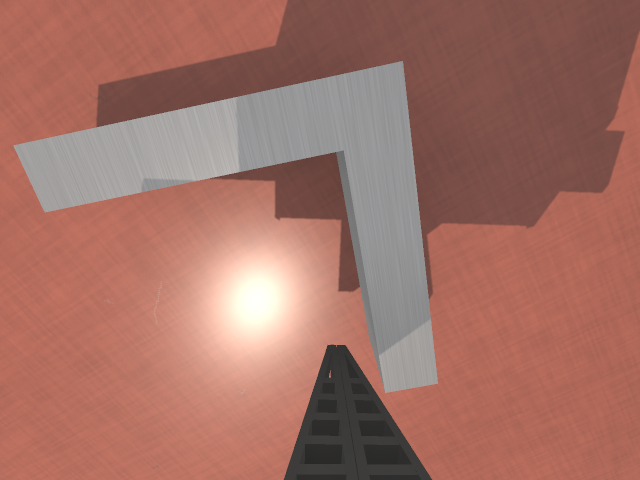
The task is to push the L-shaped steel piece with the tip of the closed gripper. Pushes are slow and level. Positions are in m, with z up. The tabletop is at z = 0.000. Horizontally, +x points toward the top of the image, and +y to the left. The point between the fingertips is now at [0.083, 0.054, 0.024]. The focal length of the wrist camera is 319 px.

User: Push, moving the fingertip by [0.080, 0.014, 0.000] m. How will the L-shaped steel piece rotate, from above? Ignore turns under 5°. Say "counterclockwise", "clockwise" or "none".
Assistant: none
